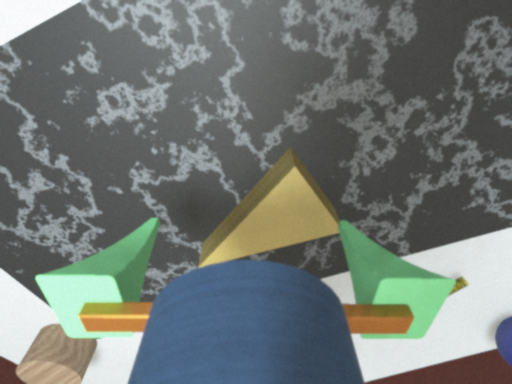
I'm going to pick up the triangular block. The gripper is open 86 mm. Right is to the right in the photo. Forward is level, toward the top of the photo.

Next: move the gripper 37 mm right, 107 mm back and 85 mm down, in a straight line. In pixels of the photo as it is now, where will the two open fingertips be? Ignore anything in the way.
[244, 253] and [339, 254]

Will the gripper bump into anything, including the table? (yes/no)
yes

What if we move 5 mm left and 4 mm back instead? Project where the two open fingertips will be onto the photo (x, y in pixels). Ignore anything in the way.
[150, 227] and [327, 229]

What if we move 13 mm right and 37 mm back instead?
[195, 274] and [352, 275]

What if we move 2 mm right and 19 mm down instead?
[173, 198] and [334, 200]

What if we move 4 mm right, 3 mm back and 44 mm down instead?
[184, 177] and [326, 179]

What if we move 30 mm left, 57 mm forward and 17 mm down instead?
[72, 89] and [277, 94]

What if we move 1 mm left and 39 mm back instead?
[169, 277] and [325, 278]

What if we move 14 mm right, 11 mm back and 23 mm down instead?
[198, 210] and [351, 212]

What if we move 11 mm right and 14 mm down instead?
[187, 204] and [353, 206]
